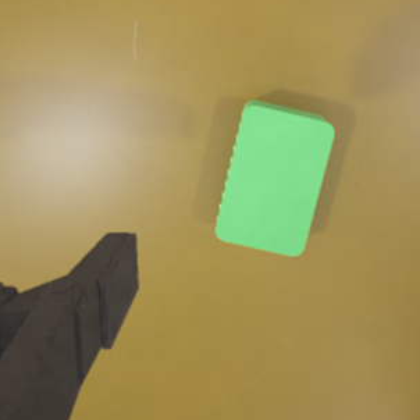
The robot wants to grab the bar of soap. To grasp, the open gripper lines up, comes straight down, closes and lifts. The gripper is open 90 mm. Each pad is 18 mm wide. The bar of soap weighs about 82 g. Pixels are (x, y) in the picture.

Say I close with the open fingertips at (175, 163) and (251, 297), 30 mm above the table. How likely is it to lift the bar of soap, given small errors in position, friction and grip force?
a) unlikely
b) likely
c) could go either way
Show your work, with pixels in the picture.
Way in: clear.
Between the pads: nothing. They close 6 mm short of it.
Answer: a
